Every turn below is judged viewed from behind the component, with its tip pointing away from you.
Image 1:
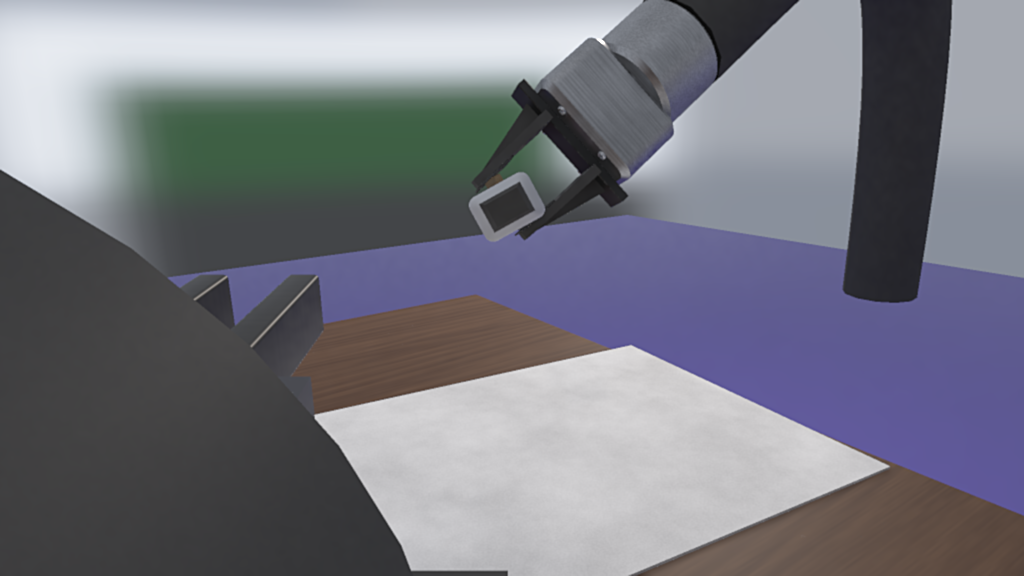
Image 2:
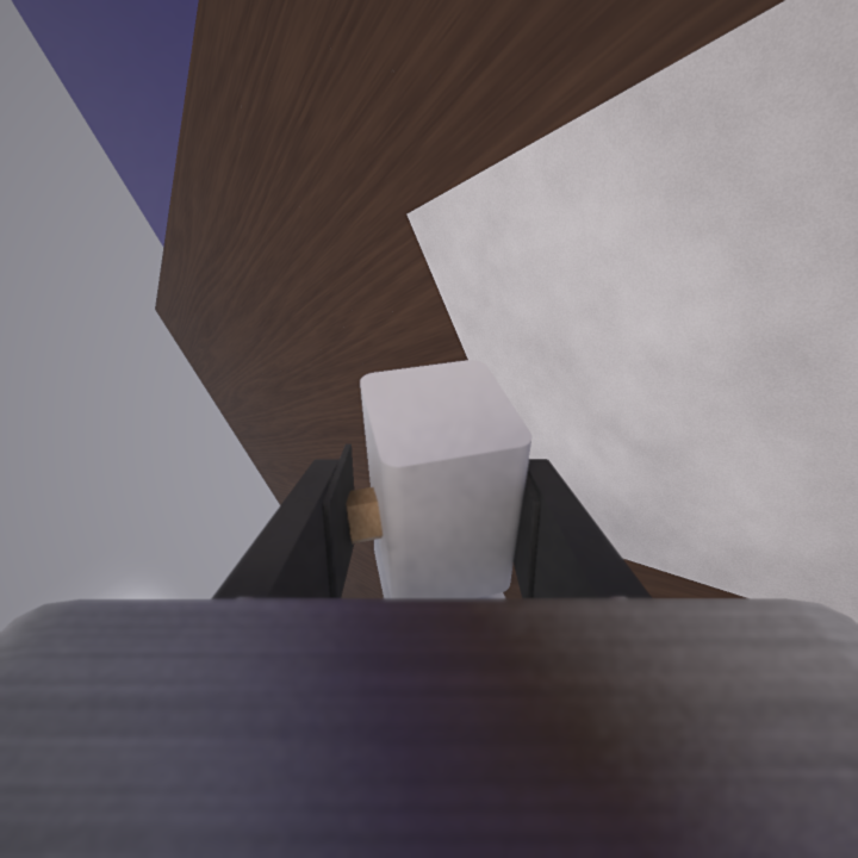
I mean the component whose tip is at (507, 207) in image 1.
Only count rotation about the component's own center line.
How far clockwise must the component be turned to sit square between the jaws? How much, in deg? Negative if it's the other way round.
14

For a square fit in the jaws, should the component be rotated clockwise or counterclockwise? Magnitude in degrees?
Clockwise, 14 degrees
